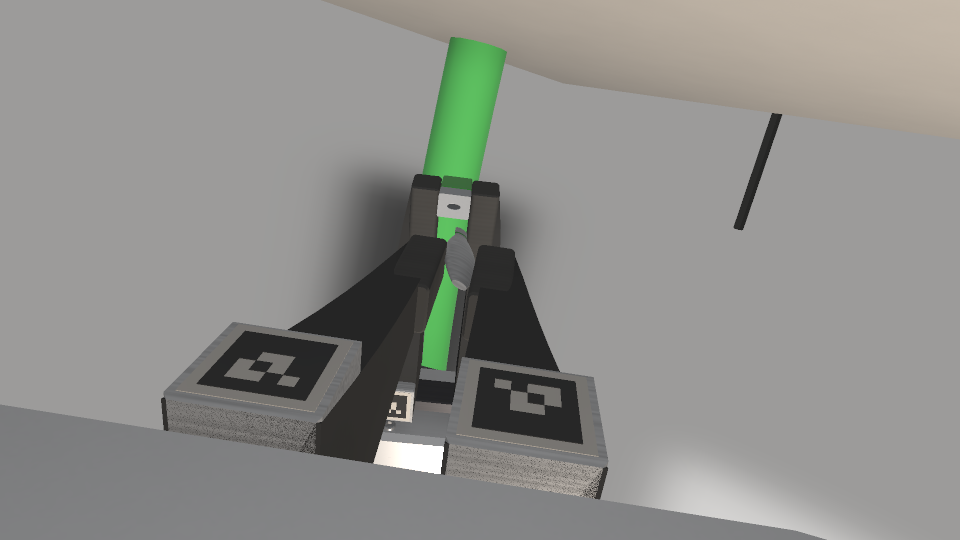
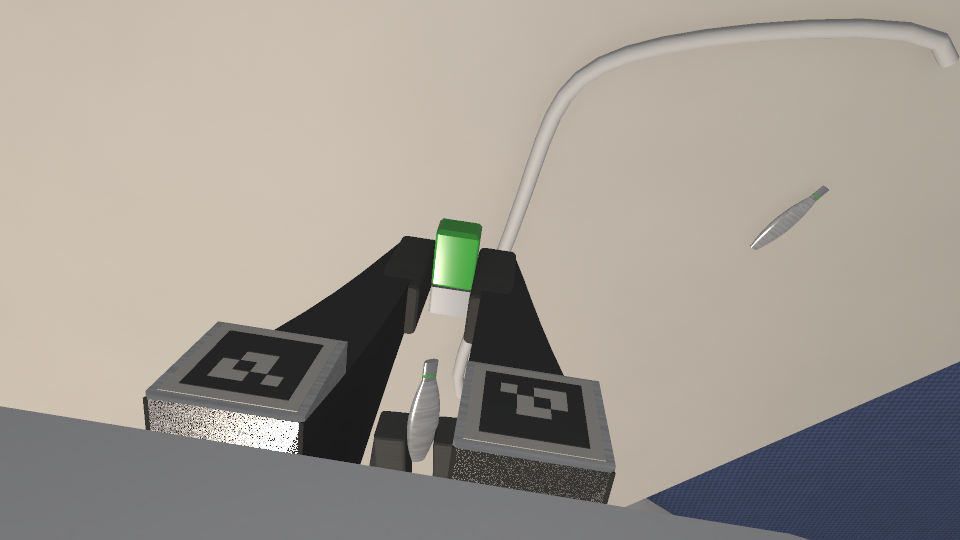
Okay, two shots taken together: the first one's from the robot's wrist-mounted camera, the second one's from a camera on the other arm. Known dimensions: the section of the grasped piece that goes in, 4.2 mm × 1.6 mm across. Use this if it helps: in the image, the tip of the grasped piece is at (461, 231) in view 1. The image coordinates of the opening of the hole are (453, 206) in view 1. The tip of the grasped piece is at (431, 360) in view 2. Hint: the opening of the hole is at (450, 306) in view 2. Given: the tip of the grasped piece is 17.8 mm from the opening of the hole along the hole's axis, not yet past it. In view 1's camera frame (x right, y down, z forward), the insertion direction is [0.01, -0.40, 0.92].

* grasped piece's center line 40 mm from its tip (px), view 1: (459, 283)
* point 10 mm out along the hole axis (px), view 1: (452, 216)
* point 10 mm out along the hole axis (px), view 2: (446, 336)
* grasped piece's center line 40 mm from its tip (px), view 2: (418, 457)
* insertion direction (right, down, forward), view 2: [0.12, -0.85, -0.51]
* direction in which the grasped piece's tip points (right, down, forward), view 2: [0.14, -0.84, -0.53]
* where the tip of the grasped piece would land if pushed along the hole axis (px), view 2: (437, 308)
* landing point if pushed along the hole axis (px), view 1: (463, 213)

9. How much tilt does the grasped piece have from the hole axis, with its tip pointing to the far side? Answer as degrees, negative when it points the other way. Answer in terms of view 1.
2

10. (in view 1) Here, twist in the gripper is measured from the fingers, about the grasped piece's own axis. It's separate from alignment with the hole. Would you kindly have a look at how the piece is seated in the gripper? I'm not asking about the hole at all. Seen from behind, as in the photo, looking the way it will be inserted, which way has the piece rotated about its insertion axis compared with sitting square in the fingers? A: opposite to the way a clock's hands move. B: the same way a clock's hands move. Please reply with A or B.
B

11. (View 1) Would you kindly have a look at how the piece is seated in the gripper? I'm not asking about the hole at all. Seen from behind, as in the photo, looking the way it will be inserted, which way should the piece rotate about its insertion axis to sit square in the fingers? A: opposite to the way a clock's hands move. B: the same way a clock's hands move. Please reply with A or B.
A

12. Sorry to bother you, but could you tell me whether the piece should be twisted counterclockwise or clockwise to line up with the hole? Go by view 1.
Counterclockwise

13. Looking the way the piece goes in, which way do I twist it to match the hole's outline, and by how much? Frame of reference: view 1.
Counterclockwise, 28°

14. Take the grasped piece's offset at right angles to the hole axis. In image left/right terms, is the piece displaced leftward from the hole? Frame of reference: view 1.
No

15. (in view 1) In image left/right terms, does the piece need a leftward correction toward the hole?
Yes

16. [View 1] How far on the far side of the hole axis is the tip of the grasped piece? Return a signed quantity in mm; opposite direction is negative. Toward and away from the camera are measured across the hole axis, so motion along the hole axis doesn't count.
1.7
